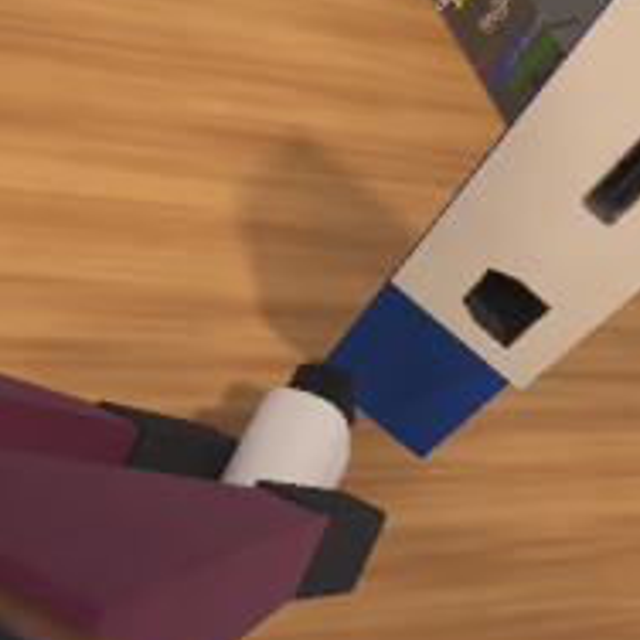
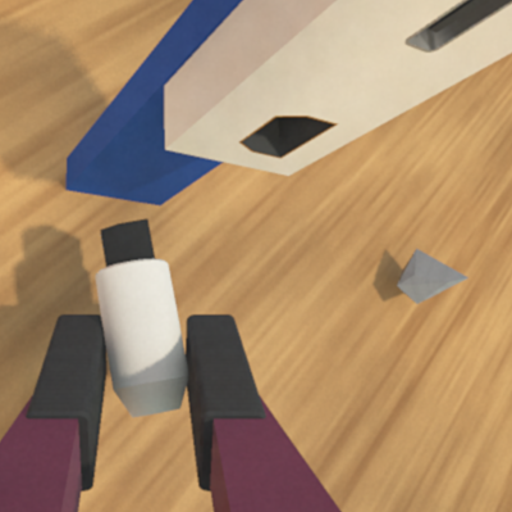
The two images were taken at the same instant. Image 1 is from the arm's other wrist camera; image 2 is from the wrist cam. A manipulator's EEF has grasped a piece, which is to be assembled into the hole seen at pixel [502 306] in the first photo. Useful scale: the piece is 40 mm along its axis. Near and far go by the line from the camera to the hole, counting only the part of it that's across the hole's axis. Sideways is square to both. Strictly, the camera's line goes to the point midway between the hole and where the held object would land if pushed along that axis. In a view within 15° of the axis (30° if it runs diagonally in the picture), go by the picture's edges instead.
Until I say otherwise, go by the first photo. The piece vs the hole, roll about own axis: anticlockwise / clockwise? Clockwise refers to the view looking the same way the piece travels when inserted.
Anticlockwise
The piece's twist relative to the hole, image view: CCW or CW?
CCW
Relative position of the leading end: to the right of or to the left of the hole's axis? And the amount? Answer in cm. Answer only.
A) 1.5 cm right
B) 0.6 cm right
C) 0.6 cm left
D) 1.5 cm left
D
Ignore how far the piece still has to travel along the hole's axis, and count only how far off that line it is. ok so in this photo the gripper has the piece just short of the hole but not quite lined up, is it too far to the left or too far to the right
too far to the left
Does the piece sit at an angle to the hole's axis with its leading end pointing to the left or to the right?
Left
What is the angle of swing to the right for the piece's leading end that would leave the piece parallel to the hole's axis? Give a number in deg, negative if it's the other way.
9.5
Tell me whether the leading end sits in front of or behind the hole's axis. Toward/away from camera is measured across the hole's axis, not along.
Behind
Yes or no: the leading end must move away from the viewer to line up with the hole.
No
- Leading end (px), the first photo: [328, 388]
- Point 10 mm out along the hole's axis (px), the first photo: [473, 346]
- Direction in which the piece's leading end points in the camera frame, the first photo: [0.29, -0.80, 0.53]
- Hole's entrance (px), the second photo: [282, 136]
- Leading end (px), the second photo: [124, 231]
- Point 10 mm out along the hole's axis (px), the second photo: [286, 189]
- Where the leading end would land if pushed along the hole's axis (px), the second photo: [124, 198]
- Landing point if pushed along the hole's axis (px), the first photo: [350, 360]
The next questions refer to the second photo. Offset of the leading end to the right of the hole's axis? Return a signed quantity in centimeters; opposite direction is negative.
-3.2
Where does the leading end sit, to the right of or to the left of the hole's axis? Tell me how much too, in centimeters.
Left, 3.2 cm
